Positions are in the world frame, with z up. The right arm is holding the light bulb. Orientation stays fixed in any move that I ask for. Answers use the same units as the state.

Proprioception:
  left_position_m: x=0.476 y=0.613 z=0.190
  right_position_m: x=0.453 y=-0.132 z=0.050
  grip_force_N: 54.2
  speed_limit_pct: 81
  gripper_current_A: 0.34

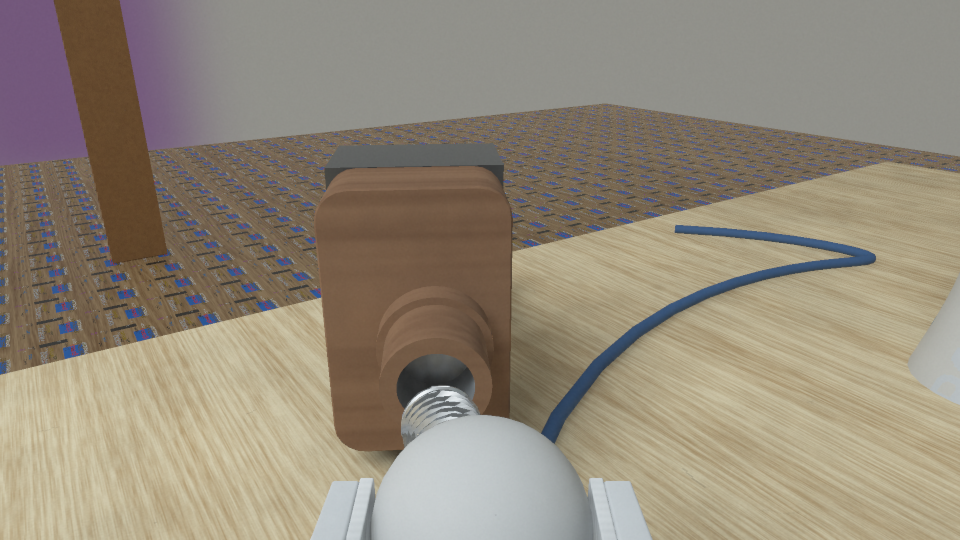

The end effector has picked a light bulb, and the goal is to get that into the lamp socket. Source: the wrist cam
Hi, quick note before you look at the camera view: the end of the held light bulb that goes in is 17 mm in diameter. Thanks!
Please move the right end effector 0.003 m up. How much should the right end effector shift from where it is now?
x=0.000 y=0.000 z=0.003
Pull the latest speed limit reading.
81%
